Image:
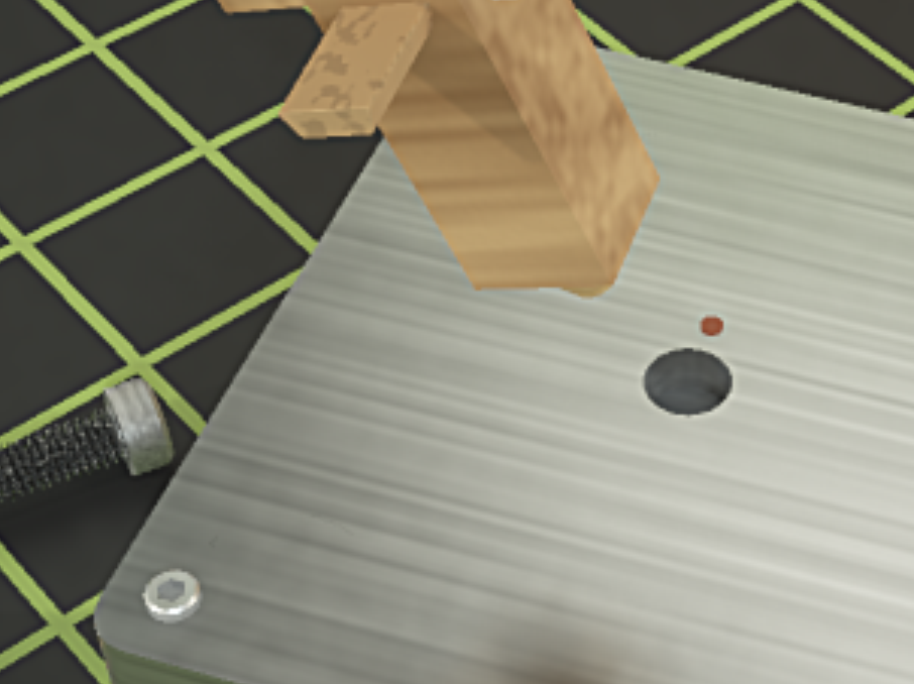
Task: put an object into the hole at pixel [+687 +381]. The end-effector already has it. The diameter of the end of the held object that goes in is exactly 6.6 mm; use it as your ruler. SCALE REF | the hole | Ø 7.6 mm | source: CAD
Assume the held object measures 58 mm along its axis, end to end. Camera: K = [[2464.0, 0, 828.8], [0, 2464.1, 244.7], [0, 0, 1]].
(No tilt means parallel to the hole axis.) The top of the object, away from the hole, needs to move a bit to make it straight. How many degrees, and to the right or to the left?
21° to the right

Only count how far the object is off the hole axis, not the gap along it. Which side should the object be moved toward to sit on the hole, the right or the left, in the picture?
right

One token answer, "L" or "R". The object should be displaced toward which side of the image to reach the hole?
R

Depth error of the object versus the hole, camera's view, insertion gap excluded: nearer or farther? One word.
nearer

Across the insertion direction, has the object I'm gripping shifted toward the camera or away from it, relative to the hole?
It has shifted toward the camera.

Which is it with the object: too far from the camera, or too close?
Too close to the camera, 11.2 mm.

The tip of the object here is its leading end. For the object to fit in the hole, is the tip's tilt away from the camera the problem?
No

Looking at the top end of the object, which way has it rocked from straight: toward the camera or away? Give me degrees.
Away from the camera, 4°

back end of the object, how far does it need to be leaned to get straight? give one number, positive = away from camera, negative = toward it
-4°
